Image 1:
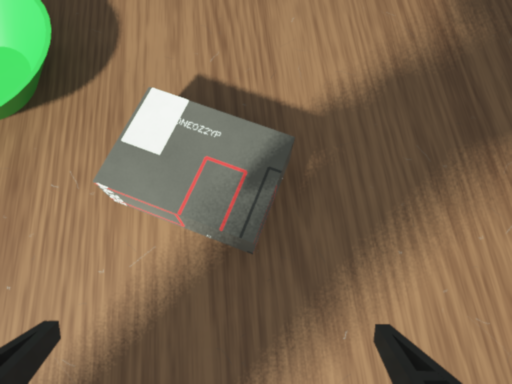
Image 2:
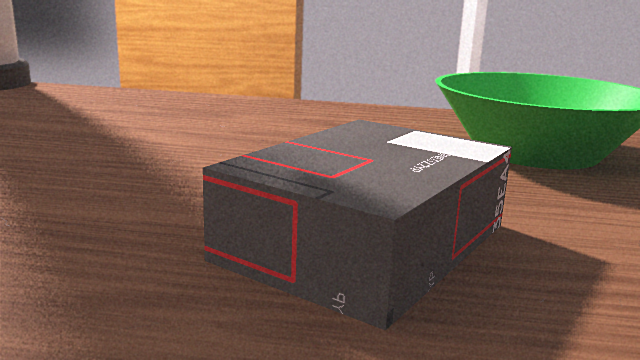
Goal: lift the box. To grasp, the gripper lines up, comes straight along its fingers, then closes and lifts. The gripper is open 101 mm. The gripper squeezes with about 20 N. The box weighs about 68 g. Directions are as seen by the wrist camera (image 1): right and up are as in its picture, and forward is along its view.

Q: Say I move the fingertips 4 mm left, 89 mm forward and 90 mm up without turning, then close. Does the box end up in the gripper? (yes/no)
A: no

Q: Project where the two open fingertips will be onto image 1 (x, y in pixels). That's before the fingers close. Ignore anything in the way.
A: (139, 110) and (316, 114)

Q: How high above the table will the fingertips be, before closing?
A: 61 mm

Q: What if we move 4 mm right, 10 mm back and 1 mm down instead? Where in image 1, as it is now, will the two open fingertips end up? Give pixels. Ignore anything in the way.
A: (54, 344) and (397, 347)

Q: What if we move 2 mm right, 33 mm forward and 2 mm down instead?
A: (109, 303) and (353, 306)

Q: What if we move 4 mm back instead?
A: (52, 334) and (378, 337)

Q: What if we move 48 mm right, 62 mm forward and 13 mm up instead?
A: (226, 253) and (428, 256)

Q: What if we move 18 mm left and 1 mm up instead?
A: (2, 326) and (317, 329)
